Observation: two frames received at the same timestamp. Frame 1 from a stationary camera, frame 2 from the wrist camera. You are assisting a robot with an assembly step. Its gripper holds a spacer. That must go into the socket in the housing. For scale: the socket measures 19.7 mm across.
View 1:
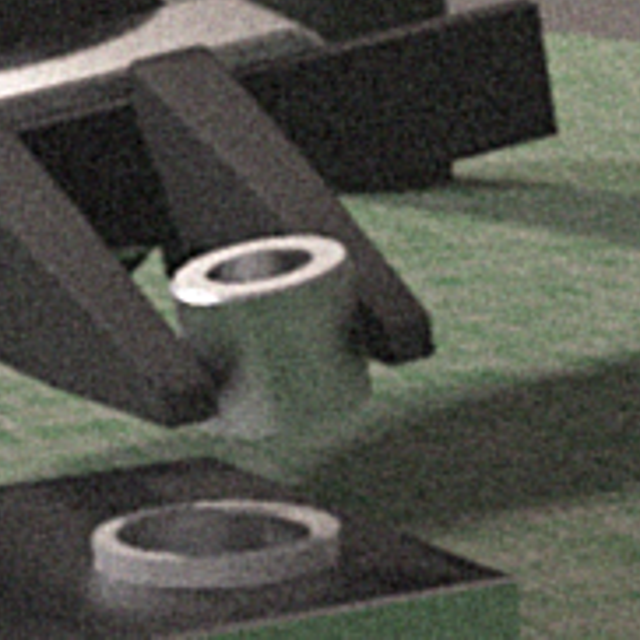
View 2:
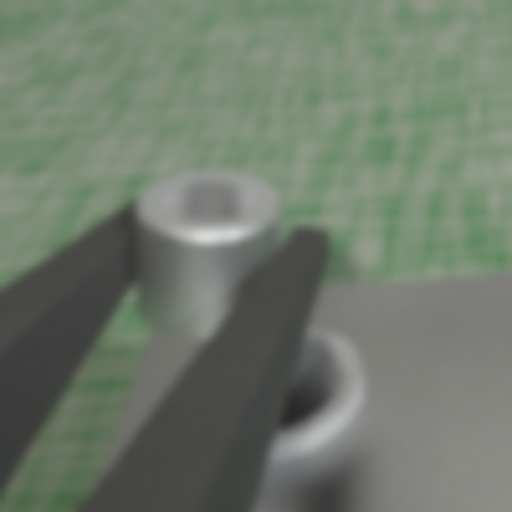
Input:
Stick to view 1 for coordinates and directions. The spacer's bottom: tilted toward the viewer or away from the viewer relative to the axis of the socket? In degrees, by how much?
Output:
7.8° away

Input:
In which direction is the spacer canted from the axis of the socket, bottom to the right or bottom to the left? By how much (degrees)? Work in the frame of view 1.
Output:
8.1° right

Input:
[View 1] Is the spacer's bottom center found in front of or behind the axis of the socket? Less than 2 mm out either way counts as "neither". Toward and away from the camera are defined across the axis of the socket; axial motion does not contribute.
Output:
neither

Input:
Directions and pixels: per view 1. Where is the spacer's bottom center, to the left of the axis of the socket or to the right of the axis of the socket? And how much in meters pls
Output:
0.0072 m right

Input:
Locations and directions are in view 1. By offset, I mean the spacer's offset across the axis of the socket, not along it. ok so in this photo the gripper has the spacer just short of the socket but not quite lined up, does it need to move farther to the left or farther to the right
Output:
farther to the left

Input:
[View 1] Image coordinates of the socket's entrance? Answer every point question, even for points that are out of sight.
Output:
[216, 530]

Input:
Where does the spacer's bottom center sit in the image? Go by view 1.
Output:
[283, 403]

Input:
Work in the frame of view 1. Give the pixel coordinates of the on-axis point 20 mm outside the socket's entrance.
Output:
[211, 333]

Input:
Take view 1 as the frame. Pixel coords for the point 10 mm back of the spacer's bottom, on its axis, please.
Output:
[267, 309]

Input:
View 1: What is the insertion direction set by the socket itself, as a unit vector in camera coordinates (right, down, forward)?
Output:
[0.03, 1.00, 0.01]

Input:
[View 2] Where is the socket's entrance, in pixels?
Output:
[269, 382]

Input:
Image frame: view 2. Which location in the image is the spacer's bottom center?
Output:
[207, 299]

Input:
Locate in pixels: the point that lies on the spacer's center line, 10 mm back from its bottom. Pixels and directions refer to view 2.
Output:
[209, 232]

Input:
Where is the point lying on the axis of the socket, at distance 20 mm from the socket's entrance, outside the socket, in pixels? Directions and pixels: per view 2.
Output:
[246, 257]

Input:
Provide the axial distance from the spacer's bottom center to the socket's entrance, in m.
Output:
0.0125

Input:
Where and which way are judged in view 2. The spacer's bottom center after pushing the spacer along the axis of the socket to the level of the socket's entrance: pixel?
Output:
[222, 374]

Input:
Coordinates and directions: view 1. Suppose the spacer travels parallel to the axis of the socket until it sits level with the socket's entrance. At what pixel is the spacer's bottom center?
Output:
[287, 525]
